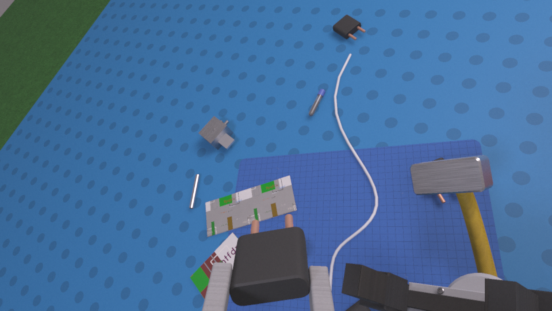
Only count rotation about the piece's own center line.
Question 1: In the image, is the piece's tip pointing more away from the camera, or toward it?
Away
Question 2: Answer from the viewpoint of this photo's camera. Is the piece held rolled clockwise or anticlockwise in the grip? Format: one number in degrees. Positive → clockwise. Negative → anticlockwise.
-14
